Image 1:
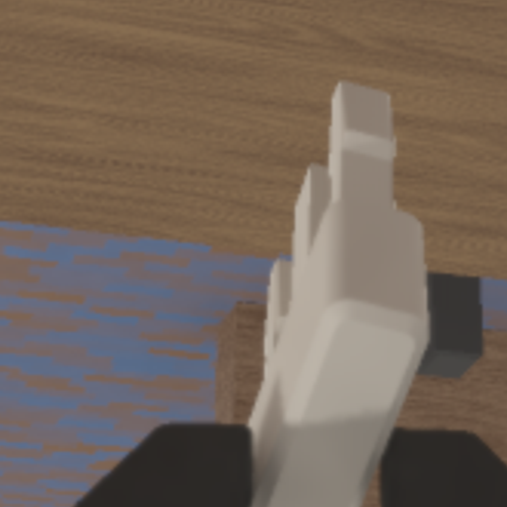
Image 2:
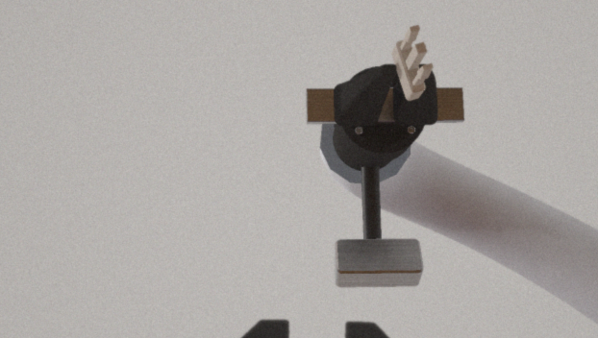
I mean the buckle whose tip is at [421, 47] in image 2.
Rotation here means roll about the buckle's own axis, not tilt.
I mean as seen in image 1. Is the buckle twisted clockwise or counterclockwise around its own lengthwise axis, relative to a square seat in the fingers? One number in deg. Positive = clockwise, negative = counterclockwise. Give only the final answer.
16
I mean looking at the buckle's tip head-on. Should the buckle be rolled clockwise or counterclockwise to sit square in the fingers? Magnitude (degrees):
16° clockwise
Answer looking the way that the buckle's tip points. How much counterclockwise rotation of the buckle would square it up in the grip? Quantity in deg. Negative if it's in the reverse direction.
16
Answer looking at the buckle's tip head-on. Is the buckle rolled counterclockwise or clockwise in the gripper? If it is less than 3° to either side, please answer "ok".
counterclockwise
